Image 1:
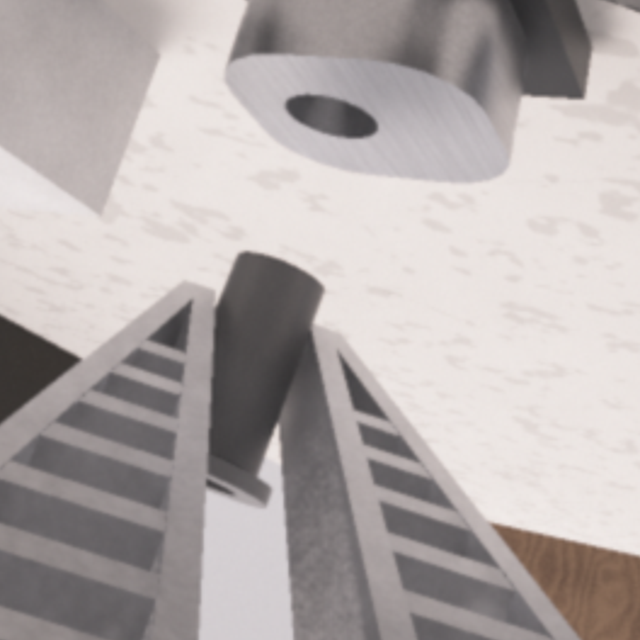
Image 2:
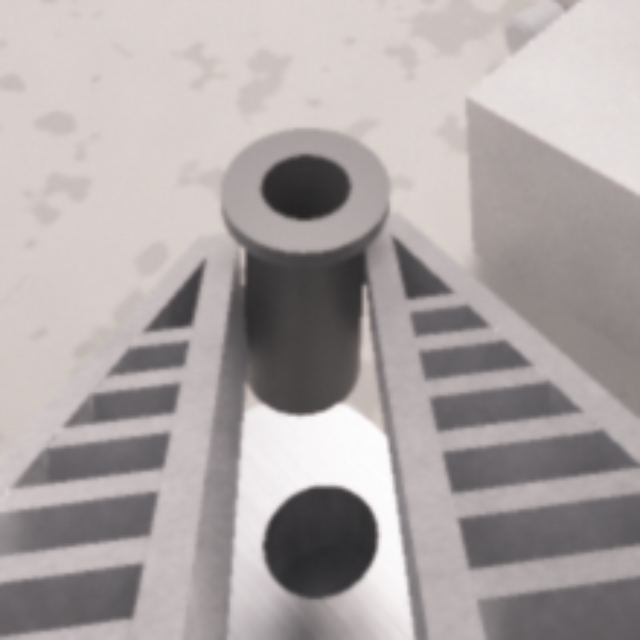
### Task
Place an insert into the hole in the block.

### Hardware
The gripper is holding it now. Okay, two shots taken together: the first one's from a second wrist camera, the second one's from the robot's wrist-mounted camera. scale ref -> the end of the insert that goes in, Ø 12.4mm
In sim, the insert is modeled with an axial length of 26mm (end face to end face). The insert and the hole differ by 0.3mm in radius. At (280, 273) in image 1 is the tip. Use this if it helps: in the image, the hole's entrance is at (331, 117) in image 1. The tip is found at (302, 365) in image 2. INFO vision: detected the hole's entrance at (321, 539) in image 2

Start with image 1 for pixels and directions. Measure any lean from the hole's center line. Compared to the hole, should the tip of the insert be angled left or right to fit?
Left.

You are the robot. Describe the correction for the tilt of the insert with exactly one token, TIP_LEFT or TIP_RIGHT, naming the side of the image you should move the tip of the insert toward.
TIP_LEFT

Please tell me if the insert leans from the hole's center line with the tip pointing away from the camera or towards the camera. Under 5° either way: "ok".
ok

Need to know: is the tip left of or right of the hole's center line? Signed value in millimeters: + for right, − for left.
-1.0

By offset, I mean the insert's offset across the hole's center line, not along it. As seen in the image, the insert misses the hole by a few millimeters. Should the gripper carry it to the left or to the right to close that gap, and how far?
To the right, 1.0 mm

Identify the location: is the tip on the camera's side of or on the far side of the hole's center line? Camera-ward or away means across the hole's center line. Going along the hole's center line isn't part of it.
far side
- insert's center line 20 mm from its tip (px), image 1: (219, 431)
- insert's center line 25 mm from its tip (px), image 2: (306, 190)
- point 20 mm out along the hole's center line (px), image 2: (304, 418)
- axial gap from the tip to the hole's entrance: 19.9 mm
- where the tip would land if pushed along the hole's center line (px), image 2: (318, 484)
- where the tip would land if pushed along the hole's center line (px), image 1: (319, 132)

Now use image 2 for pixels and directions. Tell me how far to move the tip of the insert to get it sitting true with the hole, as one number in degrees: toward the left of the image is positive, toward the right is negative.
-6°

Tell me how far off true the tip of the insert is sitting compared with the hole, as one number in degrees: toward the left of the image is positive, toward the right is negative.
6°
